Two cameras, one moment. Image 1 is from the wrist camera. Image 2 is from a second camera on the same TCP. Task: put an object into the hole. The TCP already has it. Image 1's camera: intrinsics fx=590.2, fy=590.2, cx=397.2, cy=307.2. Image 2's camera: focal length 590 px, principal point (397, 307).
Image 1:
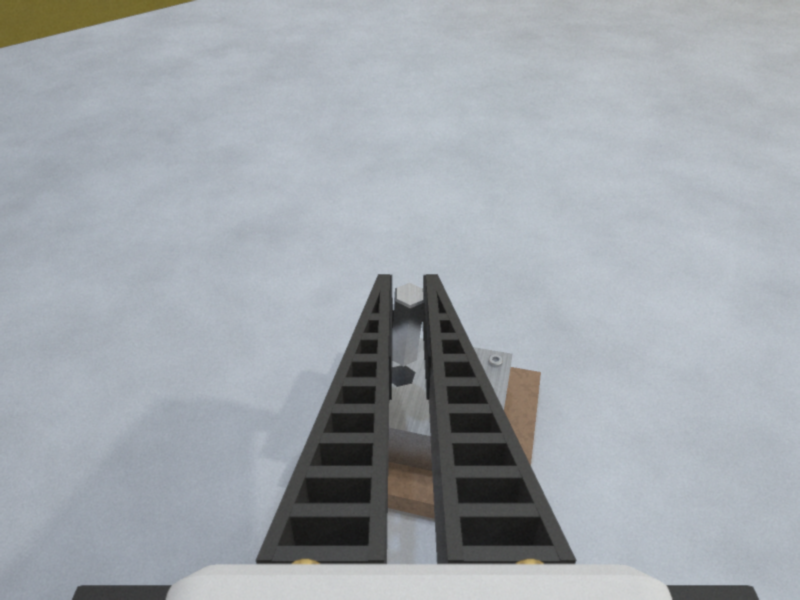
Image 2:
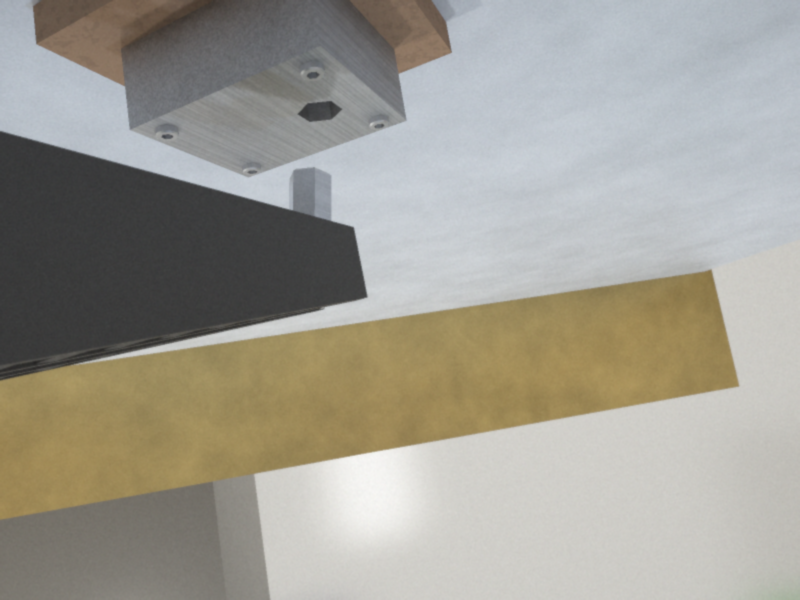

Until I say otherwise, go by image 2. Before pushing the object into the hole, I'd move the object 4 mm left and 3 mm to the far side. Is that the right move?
No. That move goes the wrong way. Tilt the object's tail end 9° right and 3° to the far side, pivoting on its tip. Twist it 15° clockwise, as seen from its tail end. Shift the object 4 mm right and 3 mm to the far side. Then slide it straight in.
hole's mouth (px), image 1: (401, 375)
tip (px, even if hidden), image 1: (403, 354)
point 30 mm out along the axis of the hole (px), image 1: (399, 312)
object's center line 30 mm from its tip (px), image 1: (409, 293)
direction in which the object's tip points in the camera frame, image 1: [-0.06, 0.64, 0.77]
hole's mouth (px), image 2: (320, 111)
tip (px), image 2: (310, 174)
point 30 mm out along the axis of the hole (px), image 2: (338, 234)
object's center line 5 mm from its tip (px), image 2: (310, 195)
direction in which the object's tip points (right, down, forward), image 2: [-0.02, -0.98, 0.19]
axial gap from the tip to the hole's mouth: 16 mm
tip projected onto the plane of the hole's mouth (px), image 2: (300, 107)
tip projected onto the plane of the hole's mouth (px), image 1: (403, 387)
